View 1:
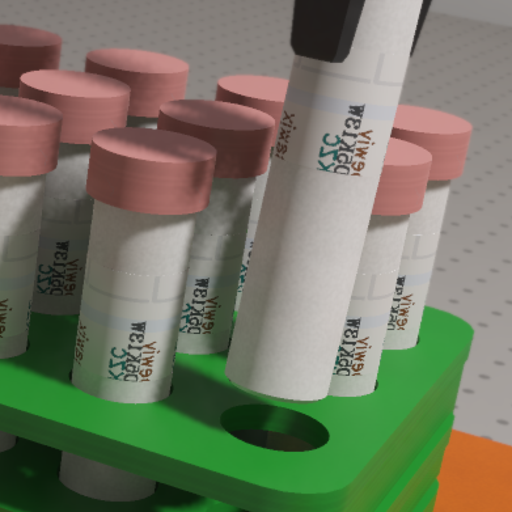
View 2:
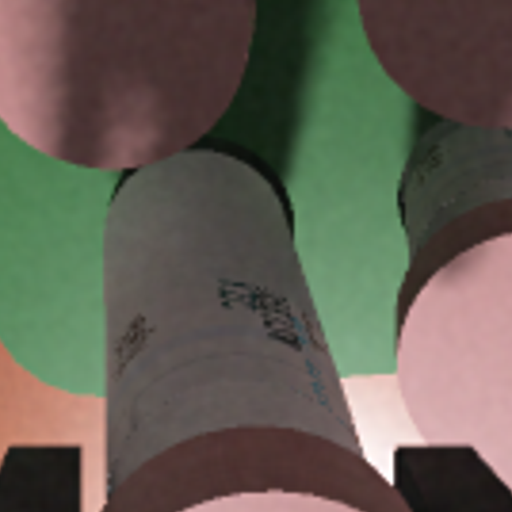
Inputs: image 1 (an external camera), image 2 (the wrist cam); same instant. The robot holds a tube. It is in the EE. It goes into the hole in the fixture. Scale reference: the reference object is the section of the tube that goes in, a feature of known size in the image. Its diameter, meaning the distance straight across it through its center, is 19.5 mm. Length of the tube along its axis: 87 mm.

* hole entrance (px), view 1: (274, 427)
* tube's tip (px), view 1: (274, 387)
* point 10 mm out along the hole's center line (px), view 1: (283, 379)
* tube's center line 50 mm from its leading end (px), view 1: (335, 126)
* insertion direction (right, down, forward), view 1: [-0.09, 0.92, 0.39]
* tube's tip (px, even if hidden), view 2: (194, 236)
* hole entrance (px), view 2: (200, 226)
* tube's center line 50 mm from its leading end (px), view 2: (226, 423)
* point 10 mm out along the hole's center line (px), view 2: (193, 255)
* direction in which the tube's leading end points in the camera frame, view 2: [0.00, -0.27, 0.96]
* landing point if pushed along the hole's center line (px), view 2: (200, 214)
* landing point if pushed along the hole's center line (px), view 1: (267, 424)
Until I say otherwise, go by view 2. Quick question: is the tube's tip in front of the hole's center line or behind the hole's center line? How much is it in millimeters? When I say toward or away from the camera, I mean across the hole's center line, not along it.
in front, 1.4 mm
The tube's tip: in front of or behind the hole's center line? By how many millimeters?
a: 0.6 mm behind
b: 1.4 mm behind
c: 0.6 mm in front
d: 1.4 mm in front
d
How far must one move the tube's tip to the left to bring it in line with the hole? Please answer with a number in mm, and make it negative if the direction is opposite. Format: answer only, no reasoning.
-0.3
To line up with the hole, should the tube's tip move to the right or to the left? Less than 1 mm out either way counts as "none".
none
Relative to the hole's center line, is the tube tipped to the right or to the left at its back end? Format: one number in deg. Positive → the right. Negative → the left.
7.1
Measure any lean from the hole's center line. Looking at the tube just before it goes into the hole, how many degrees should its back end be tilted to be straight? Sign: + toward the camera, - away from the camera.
-1.9°
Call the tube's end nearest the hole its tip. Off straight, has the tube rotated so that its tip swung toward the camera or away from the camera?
Away from the camera
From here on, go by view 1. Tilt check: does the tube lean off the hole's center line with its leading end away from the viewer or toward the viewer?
toward
